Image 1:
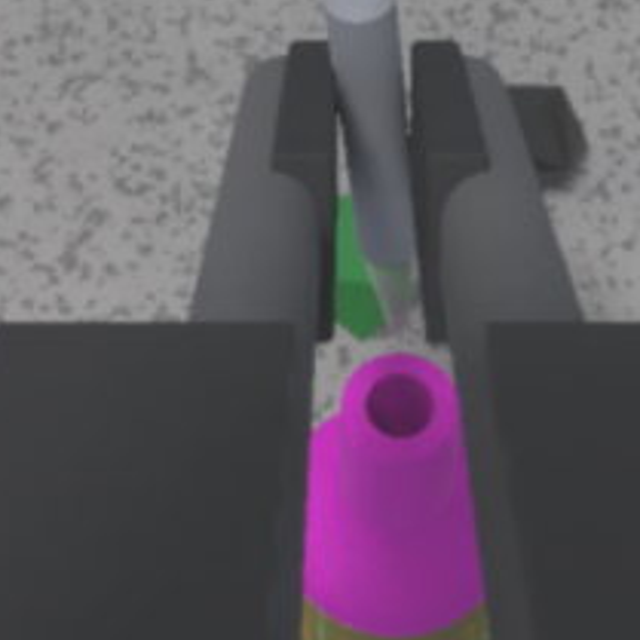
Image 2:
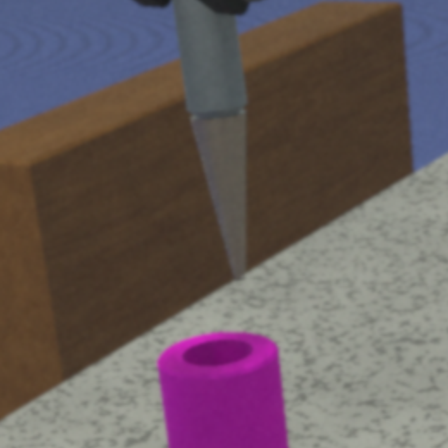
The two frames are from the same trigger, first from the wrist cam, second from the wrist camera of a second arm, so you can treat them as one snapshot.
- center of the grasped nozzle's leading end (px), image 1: [400, 338]
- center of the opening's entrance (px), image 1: [399, 405]
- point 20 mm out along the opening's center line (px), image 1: [403, 327]
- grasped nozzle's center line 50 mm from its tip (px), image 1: [369, 84]
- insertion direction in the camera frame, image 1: [0.00, 0.65, 0.76]
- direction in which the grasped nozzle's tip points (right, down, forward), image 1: [0.08, 0.68, 0.72]
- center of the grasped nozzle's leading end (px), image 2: [240, 279]
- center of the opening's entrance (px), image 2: [217, 352]
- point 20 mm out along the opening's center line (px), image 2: [199, 197]
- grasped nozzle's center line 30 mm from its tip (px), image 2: [207, 34]
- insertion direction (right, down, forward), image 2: [0.09, 0.92, 0.39]
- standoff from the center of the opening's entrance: 8 mm
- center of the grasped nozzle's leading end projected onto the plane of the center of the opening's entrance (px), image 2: [247, 339]
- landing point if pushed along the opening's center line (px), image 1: [398, 368]
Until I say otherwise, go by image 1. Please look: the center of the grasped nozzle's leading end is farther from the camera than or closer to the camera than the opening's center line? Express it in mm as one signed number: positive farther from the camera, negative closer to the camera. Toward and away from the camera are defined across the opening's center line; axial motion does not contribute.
5
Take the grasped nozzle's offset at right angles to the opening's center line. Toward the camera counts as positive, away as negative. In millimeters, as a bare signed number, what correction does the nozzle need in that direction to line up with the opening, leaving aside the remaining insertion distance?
5
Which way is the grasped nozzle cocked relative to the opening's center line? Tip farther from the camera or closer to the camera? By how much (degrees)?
closer, 2°
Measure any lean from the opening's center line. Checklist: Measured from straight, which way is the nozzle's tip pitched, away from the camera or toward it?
The tip is pitched 2° toward the camera.
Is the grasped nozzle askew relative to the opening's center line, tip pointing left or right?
right
